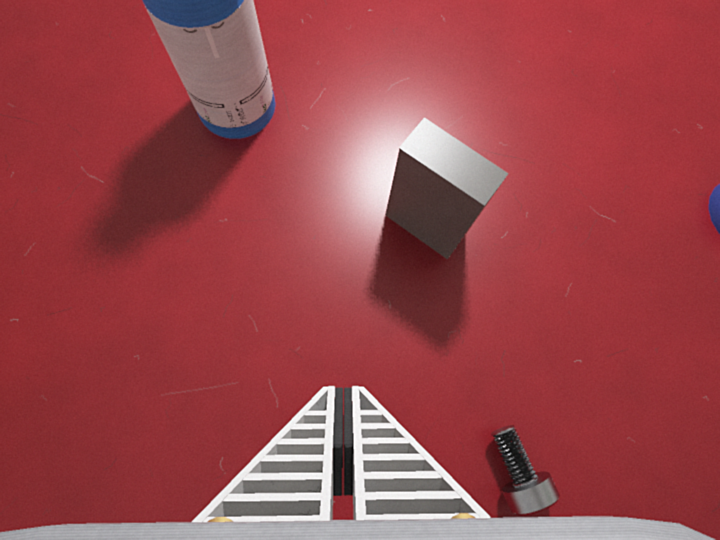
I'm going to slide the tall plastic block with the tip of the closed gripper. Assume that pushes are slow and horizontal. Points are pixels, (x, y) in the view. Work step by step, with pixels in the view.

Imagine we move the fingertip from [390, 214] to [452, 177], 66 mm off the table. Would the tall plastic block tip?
Center of mass: [437, 197]
The push is 66 mm up, and the edge of the base is 14 mm past the center of mass.
Tipping takes table friction over about 0.2, and most tables have more.
Answer: Yes
